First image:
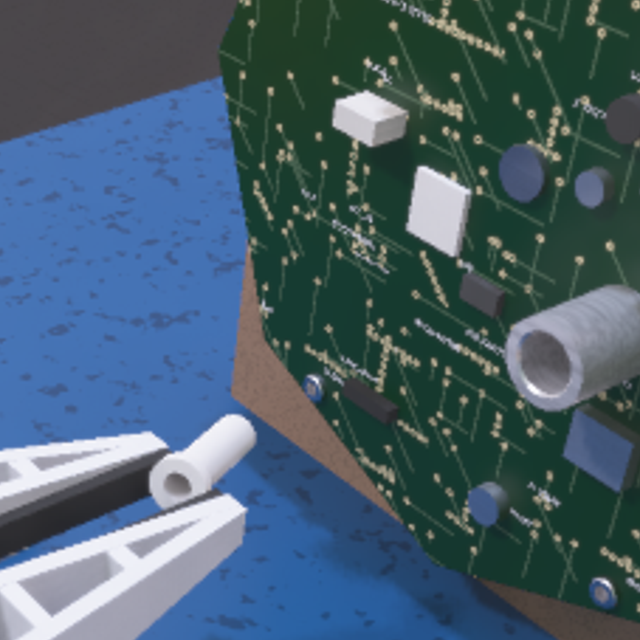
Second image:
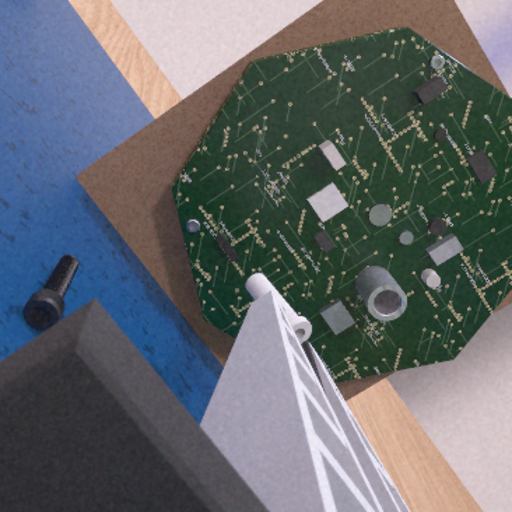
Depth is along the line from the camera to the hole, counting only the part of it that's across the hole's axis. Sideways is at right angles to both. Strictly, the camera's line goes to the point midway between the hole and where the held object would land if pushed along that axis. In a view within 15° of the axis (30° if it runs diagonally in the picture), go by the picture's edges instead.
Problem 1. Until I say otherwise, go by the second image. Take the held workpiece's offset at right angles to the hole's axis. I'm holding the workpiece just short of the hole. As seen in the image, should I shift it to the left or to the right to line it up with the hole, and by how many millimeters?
To the right, 31.6 mm
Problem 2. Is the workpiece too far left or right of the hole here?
left
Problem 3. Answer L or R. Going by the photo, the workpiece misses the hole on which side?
L
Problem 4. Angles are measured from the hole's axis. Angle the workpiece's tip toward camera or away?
away
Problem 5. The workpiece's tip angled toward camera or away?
toward
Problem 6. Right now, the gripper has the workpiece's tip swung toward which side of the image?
Left
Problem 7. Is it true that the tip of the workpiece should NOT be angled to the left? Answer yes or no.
yes
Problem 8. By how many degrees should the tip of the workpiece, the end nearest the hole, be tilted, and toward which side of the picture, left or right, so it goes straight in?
16° to the right
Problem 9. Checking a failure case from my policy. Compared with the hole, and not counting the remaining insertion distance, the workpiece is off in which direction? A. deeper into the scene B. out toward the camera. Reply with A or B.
B
